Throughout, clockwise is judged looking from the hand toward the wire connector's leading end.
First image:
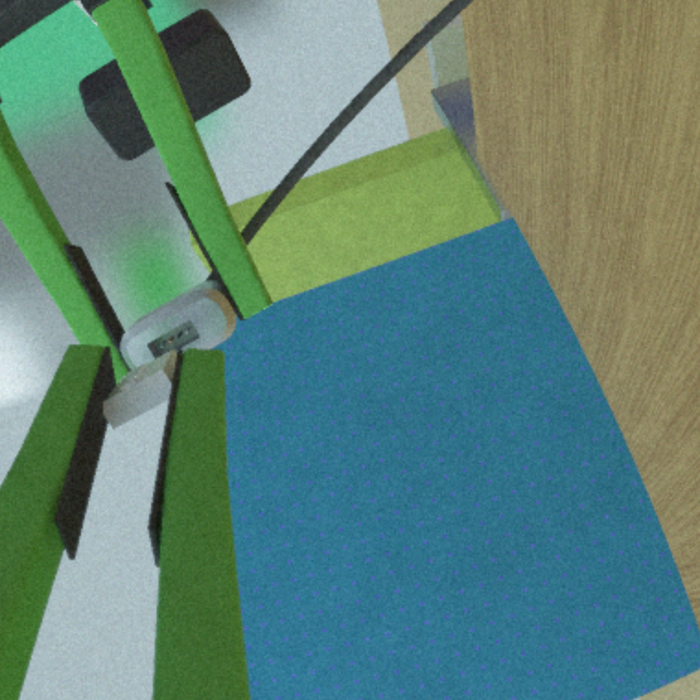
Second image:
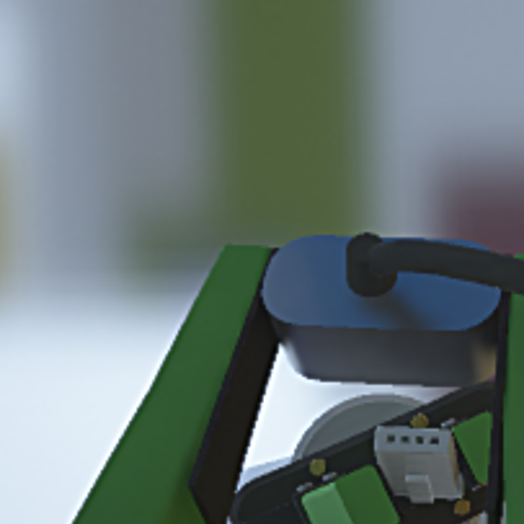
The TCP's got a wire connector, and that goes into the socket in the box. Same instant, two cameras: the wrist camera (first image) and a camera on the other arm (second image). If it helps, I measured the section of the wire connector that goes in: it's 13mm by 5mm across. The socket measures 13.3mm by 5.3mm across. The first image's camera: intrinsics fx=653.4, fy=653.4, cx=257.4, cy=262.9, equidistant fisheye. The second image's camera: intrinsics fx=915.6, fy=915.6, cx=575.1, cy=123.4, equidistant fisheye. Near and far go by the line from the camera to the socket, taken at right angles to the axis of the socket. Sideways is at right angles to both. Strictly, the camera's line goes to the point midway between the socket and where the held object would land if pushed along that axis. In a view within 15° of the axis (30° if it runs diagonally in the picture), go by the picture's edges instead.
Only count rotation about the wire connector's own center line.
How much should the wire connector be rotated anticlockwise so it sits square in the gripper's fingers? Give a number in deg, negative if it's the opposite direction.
-31

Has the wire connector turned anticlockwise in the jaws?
yes
